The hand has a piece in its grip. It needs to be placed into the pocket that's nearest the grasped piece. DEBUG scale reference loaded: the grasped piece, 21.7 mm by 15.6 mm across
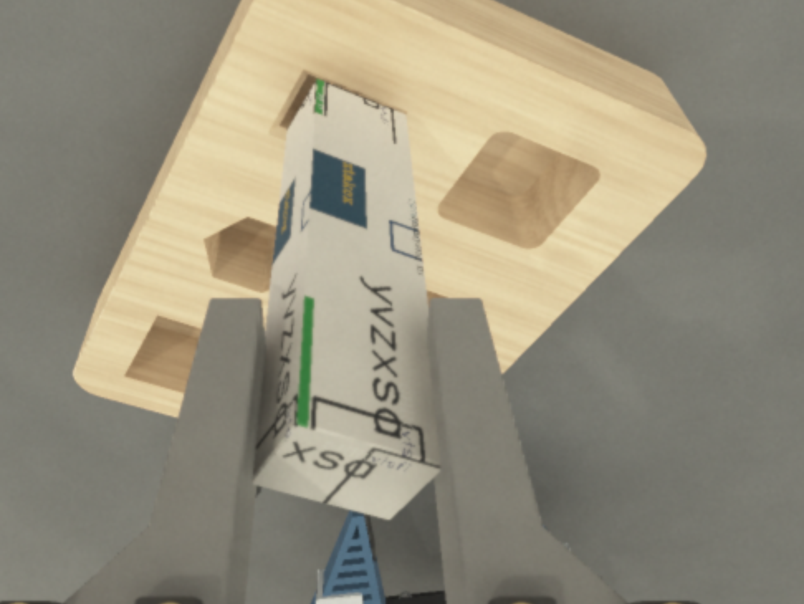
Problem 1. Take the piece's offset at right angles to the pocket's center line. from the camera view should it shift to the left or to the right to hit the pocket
to the left

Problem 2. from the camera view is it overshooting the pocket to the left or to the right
to the right

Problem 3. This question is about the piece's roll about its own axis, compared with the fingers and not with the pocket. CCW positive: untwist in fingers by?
+27°

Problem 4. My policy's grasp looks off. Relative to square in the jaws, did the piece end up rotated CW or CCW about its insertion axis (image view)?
CW

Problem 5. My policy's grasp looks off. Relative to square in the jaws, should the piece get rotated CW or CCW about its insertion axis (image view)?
CCW

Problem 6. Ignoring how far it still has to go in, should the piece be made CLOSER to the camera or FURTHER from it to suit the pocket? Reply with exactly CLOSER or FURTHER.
FURTHER

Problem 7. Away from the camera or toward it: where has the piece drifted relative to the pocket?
Toward it

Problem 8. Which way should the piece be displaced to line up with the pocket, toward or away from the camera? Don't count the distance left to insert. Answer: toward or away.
away
